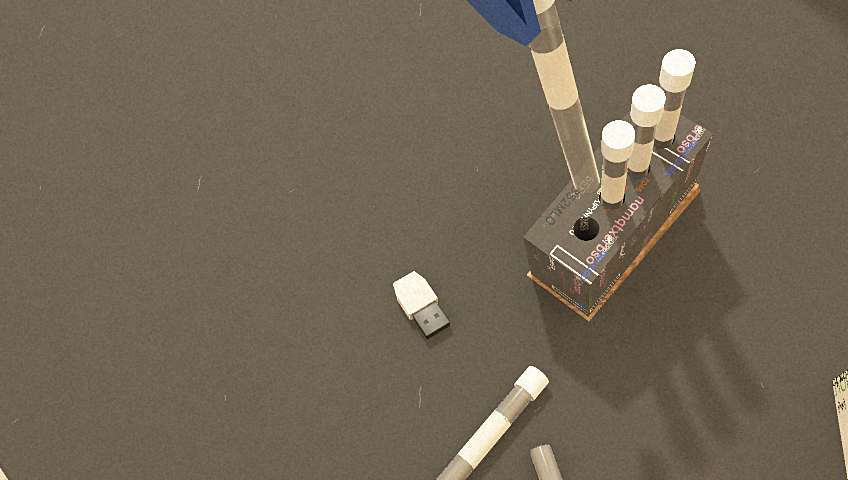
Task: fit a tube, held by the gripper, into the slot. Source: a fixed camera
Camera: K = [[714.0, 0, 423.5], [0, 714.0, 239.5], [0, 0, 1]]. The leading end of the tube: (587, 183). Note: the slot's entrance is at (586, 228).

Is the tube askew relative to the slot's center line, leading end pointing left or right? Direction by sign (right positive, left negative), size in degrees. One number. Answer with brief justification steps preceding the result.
Leading end at (587, 183)
50 mm back along its center line: (559, 86)
If it were straight, that would be at (588, 105)
The difference has a component of 30.1 px left
At about 3.84 px/mm, that's 30.1 / 3.84 = 7.8 mm
Its rear end leans asin(7.8 / 50) = 9° that way, so its leading end points right
Answer: 9
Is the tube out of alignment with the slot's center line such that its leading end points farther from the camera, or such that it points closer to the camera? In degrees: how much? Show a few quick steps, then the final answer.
Leading end at (587, 183)
50 mm back along its center line: (559, 86)
If it were straight, that would be at (588, 105)
The difference has a component of 21.1 px farther from the camera
At about 3.29 px/mm, that's 21.1 / 3.29 = 6.4 mm
Its rear end leans asin(6.4 / 50) = 7° that way, so its leading end points closer to the camera
Answer: Closer, 7 degrees
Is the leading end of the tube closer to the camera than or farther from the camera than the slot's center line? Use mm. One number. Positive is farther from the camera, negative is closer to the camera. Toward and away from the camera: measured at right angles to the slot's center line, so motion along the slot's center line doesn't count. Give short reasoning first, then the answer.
Leading end at (587, 183), slot at (586, 228)
Gap along the axis ≈ 41.7 mm
Pushed straight in, it lands at (586, 228)
Its miss has a component of 0.3 px farther from the camera
Scale that way ≈ 2.46 px/mm
Offset = 0.3 / 2.46 = 0.1 mm
Answer: 0.1
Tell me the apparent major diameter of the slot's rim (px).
26 px
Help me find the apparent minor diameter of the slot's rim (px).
24 px
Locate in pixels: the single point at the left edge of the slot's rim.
(573, 228)
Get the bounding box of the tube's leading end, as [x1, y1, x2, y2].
[575, 173, 598, 193]
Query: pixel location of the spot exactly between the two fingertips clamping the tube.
(540, 9)
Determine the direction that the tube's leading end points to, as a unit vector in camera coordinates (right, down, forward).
[0.34, 0.46, 0.82]
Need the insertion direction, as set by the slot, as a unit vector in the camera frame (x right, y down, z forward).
[0.20, 0.34, 0.92]
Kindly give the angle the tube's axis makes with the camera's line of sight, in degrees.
33 degrees
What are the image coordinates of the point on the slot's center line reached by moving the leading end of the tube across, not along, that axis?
(587, 183)
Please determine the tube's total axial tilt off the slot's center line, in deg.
12 degrees
